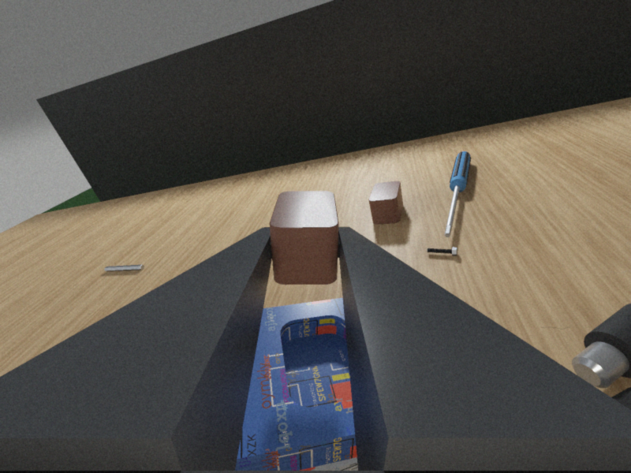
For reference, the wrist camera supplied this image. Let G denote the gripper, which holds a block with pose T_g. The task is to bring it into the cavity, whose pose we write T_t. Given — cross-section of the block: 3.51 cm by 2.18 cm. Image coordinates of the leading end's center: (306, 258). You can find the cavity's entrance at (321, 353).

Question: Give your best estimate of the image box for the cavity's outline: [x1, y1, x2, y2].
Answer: [278, 313, 377, 411]

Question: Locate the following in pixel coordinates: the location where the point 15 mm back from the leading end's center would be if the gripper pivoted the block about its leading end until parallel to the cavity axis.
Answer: (305, 222)

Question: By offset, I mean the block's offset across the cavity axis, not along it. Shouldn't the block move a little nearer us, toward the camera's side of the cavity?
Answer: Yes

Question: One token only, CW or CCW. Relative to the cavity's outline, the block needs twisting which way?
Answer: CCW

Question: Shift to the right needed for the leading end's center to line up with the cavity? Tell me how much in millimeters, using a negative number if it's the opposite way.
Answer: 5.2

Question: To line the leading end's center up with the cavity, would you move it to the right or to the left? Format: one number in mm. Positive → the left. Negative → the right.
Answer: -5.2

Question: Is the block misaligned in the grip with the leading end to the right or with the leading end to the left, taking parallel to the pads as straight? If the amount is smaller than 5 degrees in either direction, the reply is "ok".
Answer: ok
